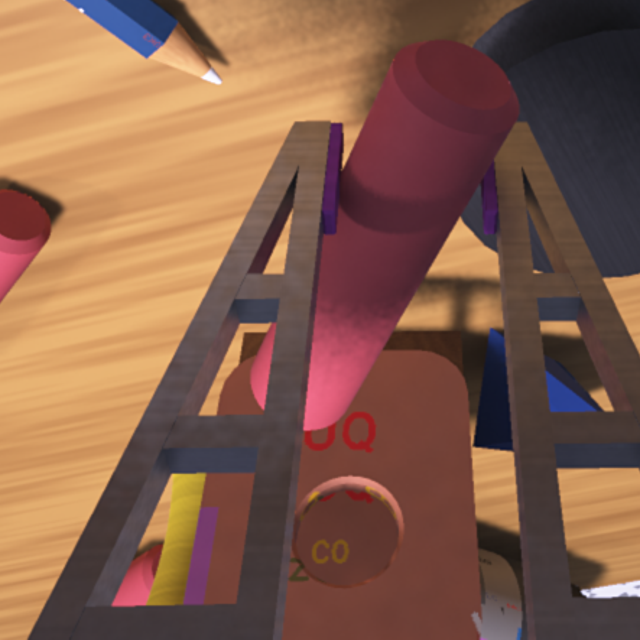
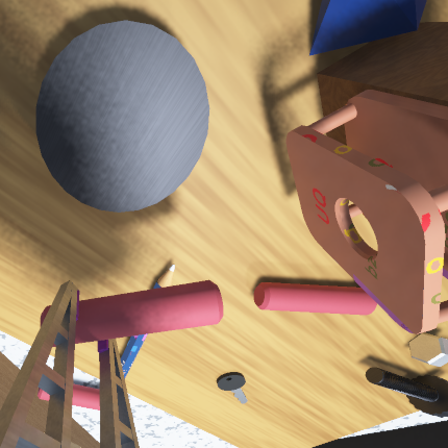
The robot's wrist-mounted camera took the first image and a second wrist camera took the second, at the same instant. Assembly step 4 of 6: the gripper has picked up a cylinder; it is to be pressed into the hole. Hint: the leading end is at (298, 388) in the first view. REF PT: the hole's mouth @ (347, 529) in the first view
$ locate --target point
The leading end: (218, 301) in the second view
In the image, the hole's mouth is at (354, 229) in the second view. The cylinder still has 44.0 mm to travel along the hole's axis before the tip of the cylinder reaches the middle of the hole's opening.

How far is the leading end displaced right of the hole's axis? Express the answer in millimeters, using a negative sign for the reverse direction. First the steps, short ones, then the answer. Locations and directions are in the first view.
Leading end at (298, 388), hole at (347, 529)
Gap along the axis ≈ 44.0 mm
Pushed straight in, it lands at (310, 532)
Its miss has a component of 37.0 px left
Scale that way ≈ 5.6 px/mm
Offset = 37.0 / 5.6 = 6.6 mm
So: -6.6
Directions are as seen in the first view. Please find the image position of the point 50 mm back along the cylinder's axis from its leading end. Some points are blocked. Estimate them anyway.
(416, 163)
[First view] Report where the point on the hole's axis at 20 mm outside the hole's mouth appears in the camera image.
(345, 470)
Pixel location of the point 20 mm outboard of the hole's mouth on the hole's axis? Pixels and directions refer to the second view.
(284, 258)
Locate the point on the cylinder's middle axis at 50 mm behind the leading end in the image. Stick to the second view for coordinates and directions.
(83, 321)
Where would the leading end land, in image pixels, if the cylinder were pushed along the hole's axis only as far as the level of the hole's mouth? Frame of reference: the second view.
(357, 245)
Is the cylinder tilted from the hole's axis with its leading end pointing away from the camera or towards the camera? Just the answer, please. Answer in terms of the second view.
Away
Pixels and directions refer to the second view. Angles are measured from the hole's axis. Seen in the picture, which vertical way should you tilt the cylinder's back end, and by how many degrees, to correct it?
Down, 14°
